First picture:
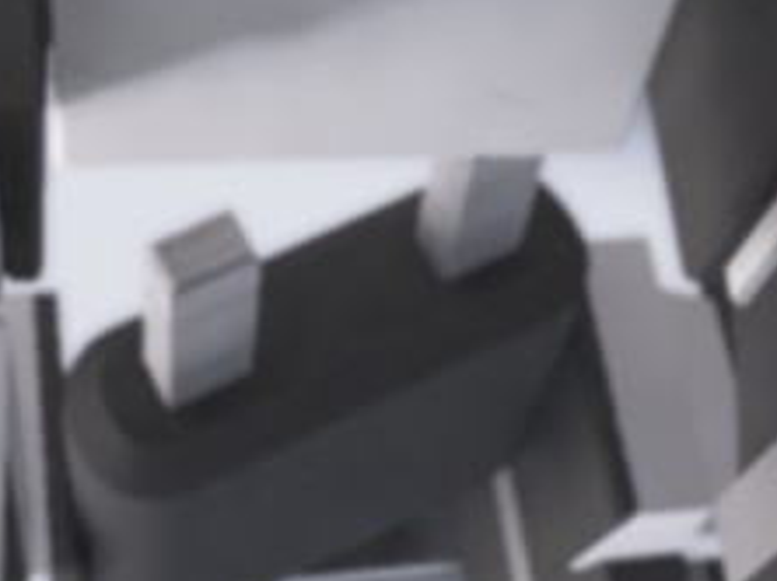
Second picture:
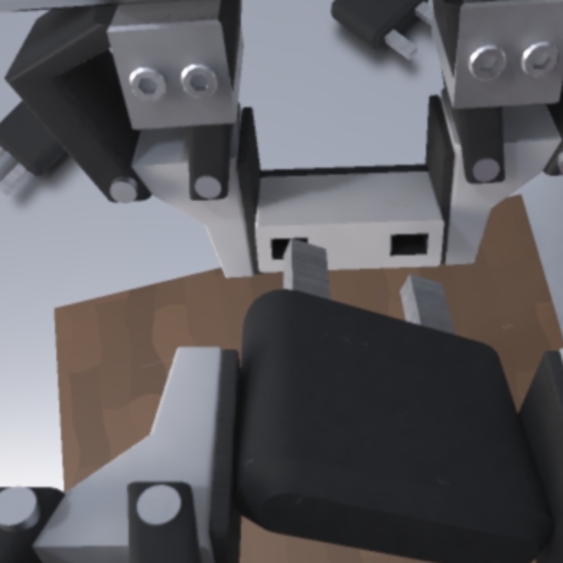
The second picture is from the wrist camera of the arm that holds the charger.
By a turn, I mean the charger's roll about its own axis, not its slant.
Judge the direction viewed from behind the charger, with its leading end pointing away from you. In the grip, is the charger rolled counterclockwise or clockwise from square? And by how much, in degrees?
Clockwise, 19°

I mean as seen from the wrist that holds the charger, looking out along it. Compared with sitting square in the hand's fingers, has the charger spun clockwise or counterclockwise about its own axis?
Clockwise

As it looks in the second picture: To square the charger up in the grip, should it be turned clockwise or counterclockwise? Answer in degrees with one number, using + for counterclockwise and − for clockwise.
19

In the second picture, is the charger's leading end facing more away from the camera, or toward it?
Away
